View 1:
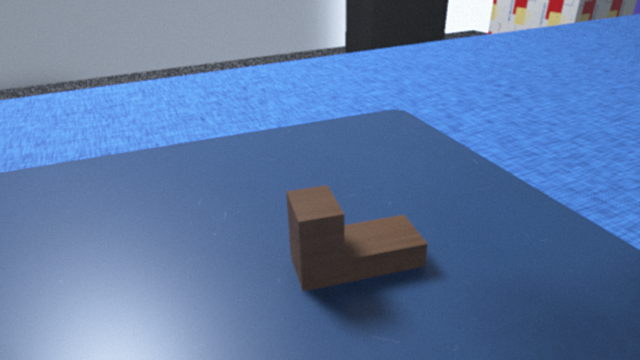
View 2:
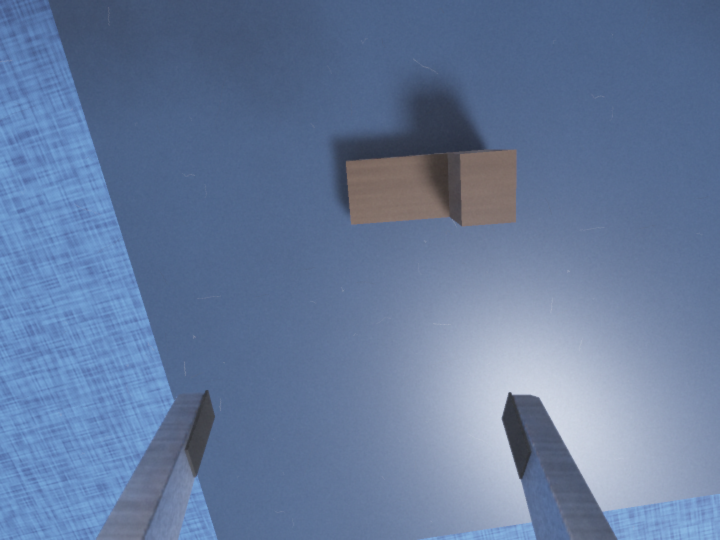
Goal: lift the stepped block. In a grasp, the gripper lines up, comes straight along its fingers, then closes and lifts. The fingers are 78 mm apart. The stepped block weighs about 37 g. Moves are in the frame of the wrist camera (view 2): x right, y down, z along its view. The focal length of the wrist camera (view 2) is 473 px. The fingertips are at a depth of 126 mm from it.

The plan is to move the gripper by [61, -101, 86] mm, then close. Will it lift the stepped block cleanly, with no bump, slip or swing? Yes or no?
No

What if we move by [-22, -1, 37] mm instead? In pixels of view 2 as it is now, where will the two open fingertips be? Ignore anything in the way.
[180, 371] and [406, 372]

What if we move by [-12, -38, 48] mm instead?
[219, 262] and [431, 263]
